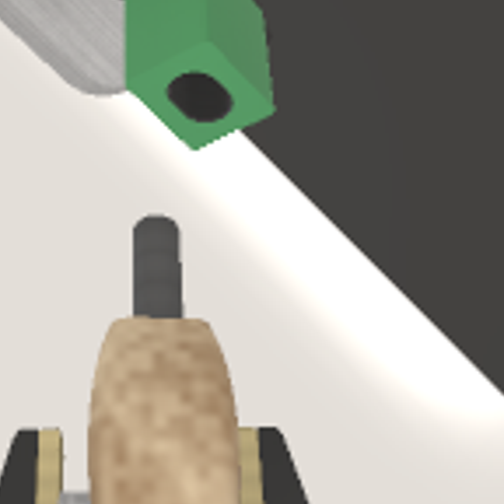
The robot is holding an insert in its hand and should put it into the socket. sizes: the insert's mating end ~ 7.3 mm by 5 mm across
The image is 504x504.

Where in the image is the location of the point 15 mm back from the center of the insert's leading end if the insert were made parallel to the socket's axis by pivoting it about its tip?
(159, 358)

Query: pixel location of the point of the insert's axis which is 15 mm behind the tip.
(159, 358)

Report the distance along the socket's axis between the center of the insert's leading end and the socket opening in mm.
9.6 mm

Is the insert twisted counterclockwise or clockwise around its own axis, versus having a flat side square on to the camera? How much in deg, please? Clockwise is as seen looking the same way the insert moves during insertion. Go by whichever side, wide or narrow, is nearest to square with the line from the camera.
2° clockwise

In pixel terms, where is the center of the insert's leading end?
(156, 235)

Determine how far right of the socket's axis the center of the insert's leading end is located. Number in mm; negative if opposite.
-5.4

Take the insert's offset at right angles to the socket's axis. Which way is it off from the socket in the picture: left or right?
Left

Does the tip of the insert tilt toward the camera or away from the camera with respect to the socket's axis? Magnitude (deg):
0°

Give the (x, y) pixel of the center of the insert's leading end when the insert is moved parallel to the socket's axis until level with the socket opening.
(154, 167)

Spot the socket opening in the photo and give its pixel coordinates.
(200, 97)

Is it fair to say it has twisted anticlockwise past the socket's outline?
No

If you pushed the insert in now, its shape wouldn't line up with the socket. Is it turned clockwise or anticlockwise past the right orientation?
It's turned clockwise past it.

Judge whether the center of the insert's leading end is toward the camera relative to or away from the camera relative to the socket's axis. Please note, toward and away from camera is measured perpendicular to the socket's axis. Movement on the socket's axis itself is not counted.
Away

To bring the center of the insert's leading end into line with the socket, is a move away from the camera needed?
No
